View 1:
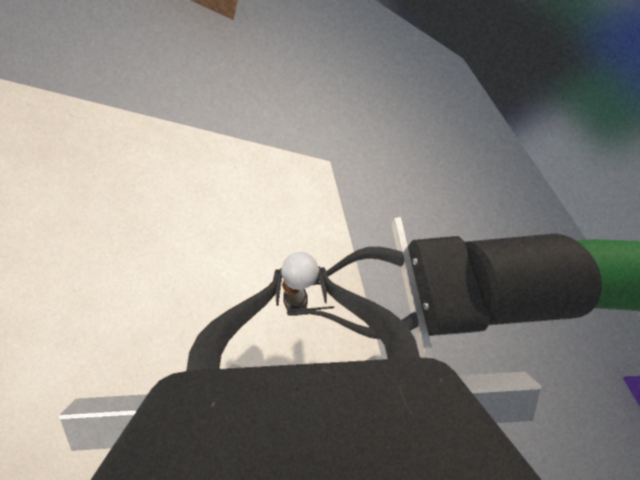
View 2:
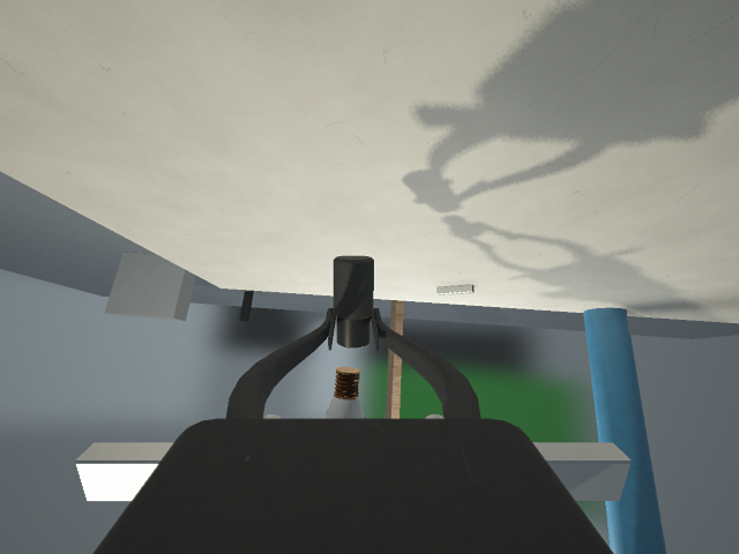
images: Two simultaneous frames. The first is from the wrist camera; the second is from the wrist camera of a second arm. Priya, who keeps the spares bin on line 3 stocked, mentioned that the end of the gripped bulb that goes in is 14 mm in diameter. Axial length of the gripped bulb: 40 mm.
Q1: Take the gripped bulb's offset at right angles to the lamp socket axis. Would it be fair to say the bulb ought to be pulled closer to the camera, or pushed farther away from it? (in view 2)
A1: pulled

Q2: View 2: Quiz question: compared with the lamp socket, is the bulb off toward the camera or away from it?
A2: Away from it

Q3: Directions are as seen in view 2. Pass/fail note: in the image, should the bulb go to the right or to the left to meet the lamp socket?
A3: To the right

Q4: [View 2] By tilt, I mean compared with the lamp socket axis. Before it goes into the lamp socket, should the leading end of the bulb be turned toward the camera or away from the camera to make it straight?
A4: toward

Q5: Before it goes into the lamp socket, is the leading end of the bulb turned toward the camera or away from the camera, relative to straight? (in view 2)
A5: away

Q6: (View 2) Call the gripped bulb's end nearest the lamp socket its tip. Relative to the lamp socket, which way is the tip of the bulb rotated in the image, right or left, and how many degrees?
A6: Right, 4 degrees

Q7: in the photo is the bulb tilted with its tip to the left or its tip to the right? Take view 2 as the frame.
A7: right

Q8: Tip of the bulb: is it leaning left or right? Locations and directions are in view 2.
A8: Right.
